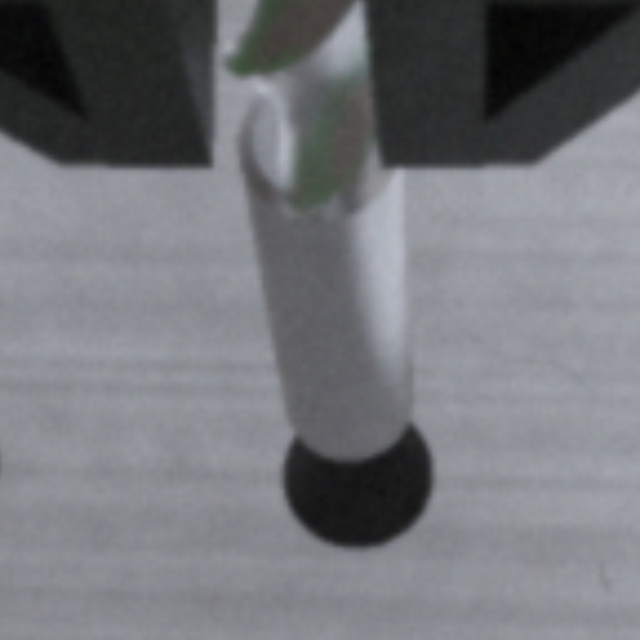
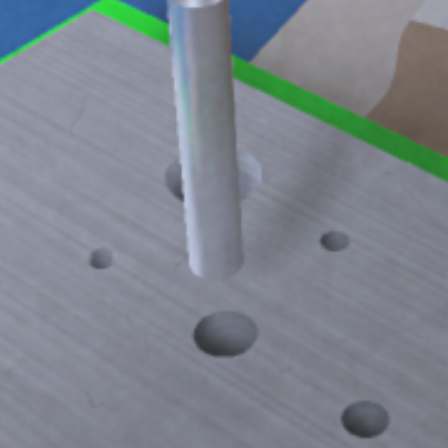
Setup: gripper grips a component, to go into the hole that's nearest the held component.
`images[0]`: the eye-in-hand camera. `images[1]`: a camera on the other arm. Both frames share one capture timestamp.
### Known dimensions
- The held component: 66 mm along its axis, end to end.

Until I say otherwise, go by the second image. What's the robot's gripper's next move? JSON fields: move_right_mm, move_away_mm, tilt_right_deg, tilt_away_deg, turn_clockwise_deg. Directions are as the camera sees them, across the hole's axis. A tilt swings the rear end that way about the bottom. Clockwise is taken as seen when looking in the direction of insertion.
{"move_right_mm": 0.4, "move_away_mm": 0.5, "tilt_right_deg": 0, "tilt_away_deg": 0, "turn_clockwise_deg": 0}
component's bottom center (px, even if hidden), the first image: [349, 400]
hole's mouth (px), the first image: [358, 474]
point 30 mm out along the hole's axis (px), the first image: [325, 252]
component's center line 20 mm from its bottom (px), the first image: [330, 239]
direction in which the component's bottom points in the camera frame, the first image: [-0.01, 0.29, 0.96]
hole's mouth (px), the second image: [225, 333]
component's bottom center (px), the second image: [216, 265]
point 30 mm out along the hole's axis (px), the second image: [210, 75]
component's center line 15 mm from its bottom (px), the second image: [207, 134]
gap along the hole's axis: 9.2 mm
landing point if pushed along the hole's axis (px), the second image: [221, 337]
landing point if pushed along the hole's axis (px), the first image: [358, 460]
